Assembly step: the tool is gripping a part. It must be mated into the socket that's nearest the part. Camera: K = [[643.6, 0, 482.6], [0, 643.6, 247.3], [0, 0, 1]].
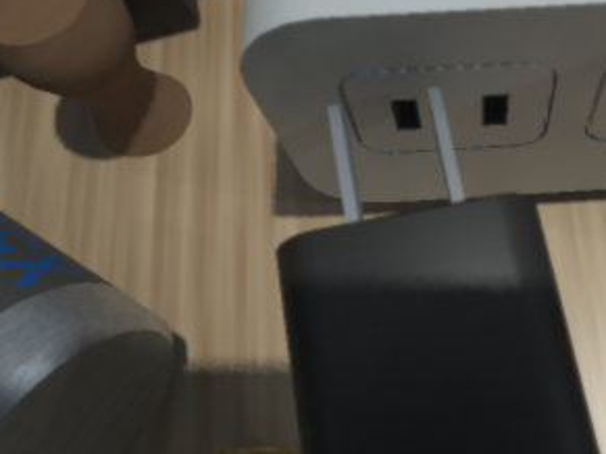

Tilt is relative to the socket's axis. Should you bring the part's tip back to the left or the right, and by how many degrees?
The right, 9°
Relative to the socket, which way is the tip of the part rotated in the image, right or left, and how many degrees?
Left, 9 degrees
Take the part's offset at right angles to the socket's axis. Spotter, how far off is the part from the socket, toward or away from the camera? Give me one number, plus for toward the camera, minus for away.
+7.1 mm
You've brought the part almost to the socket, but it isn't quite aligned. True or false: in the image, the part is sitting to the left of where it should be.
True
